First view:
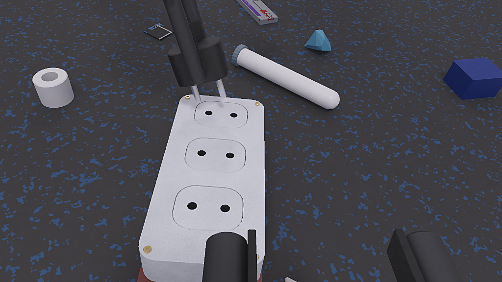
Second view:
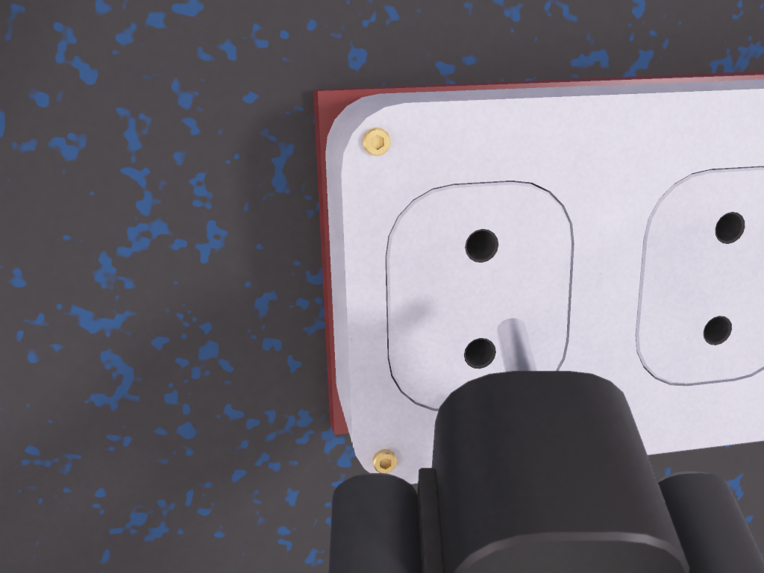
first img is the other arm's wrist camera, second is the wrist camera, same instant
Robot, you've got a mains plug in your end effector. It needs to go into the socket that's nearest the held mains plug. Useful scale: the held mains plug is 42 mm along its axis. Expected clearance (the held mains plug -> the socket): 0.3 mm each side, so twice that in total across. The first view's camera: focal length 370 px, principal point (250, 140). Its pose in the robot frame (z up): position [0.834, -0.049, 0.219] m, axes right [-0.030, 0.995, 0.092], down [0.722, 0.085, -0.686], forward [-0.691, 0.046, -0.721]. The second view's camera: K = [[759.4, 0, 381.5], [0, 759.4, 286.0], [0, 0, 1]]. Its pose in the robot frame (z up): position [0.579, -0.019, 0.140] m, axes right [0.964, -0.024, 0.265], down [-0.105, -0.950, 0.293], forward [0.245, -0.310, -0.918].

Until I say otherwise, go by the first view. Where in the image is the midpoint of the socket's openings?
(221, 114)
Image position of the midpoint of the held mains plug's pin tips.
(211, 99)
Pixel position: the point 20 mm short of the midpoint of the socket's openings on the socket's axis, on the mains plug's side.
(222, 92)
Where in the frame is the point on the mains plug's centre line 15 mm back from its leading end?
(205, 81)
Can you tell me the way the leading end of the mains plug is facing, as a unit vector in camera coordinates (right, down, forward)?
[0.23, 0.83, 0.50]
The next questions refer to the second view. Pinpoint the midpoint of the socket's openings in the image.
(480, 300)
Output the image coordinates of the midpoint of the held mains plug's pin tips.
(504, 374)
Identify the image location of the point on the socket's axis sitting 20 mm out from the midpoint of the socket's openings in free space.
(523, 345)
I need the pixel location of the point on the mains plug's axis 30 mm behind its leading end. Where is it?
(538, 543)
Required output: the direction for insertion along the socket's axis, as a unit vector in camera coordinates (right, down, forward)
[-0.18, -0.30, 0.94]
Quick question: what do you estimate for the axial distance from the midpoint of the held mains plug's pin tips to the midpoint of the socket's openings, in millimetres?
12 mm
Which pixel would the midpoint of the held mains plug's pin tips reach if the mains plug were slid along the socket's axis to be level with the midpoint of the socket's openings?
(480, 344)
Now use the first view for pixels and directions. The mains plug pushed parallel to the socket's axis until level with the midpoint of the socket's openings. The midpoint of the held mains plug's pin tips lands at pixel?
(210, 113)
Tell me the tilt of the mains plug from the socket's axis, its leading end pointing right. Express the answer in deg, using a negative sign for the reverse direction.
+18
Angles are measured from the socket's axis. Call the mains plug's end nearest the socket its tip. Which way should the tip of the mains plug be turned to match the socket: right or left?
Left
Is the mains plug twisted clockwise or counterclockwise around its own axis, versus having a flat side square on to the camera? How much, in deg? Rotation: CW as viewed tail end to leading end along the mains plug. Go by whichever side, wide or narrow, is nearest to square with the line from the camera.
clockwise, 14°
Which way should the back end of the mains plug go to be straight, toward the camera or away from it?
Toward the camera, by 11°.
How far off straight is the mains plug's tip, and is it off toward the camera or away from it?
11°, toward the camera
